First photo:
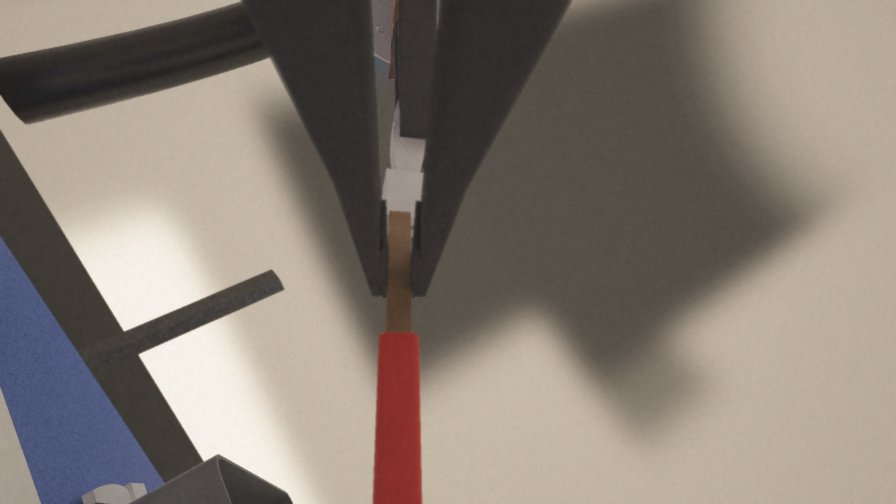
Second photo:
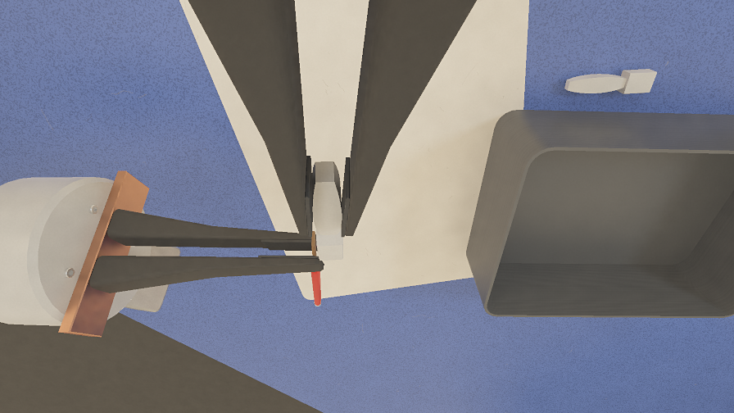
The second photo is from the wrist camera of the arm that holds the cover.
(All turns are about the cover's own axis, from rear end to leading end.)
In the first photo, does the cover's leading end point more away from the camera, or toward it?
Toward
